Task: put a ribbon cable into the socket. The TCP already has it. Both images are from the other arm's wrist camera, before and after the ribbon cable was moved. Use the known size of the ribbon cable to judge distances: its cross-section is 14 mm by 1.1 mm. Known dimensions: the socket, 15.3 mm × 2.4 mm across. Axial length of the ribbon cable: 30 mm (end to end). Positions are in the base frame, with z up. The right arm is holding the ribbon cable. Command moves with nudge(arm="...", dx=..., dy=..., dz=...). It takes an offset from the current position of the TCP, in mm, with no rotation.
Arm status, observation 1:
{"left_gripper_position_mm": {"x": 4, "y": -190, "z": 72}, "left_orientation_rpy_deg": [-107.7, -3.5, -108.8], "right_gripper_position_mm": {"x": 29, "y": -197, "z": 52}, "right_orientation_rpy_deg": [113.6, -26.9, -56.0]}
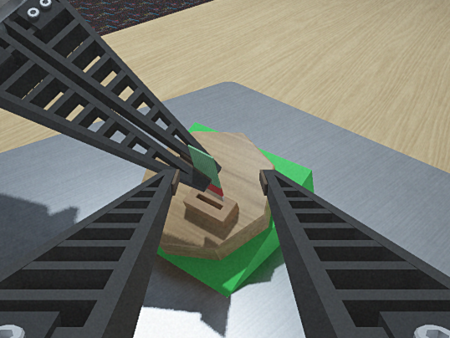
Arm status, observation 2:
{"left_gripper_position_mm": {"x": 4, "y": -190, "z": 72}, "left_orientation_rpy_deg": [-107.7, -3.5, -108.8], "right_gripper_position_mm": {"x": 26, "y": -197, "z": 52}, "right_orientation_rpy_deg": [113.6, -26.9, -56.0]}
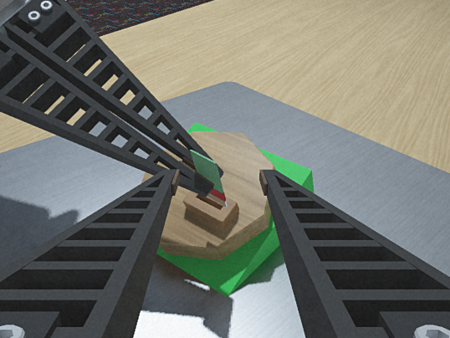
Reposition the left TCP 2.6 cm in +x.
nudge(arm="left", dx=26, dy=0, dz=0)
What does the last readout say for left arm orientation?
[-107.7, -3.5, -108.8]
